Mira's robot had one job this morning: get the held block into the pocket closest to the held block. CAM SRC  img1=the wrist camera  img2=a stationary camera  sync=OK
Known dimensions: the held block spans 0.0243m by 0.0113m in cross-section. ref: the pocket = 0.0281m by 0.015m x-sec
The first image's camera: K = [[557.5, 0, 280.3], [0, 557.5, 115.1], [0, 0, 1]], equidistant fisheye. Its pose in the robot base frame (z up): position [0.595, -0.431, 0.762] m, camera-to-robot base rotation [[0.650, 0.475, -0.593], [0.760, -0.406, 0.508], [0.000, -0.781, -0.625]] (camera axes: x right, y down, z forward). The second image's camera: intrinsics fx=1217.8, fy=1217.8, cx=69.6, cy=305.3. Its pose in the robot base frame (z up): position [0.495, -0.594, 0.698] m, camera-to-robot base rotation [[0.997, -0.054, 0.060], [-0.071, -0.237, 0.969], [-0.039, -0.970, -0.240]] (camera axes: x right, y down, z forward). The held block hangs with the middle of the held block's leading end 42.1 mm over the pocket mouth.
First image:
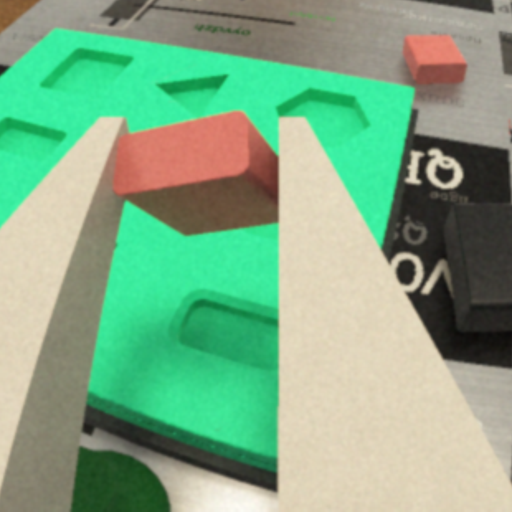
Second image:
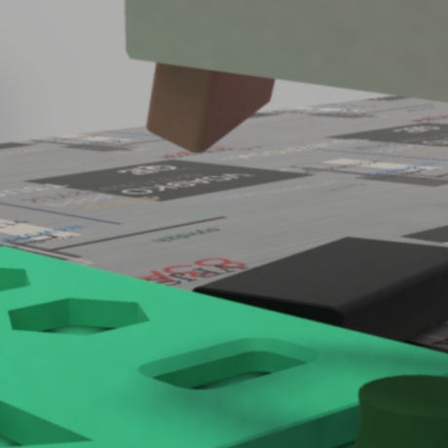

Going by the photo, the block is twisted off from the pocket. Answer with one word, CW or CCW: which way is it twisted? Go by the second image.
CCW

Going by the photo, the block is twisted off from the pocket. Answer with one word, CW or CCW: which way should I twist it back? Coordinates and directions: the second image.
CW

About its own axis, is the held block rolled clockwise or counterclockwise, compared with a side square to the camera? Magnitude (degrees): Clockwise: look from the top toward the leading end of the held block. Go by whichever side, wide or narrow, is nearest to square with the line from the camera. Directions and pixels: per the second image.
26° clockwise

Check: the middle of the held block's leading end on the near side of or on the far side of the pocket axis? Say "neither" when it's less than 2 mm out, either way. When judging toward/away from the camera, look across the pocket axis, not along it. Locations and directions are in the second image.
far side

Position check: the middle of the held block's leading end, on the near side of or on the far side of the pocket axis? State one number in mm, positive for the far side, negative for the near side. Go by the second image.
4.7

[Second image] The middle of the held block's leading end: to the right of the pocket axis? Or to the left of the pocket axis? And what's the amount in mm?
3.3 mm left

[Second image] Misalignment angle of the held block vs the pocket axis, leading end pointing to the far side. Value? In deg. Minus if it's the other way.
27

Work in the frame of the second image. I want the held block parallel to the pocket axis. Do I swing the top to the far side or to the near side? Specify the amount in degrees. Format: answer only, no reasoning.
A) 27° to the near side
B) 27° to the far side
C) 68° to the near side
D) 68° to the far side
B
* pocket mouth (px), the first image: (233, 329)
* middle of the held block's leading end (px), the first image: (234, 202)
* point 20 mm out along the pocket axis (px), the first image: (228, 286)
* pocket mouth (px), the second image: (231, 361)
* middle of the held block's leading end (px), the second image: (209, 113)
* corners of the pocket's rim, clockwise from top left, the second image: (140, 368), (258, 338), (320, 354), (199, 388)
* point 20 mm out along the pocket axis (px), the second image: (230, 247)
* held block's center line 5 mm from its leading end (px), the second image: (214, 87)
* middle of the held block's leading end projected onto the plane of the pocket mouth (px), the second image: (212, 354)
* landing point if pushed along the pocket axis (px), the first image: (244, 312)

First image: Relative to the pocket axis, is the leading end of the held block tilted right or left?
right

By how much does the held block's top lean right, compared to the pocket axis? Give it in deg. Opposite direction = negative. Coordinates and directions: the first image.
-21

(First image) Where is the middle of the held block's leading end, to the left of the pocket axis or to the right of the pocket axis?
right

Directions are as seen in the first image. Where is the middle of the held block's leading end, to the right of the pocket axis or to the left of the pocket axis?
right

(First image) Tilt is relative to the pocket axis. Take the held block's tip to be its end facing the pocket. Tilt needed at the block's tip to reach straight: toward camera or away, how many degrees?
Toward, 21°
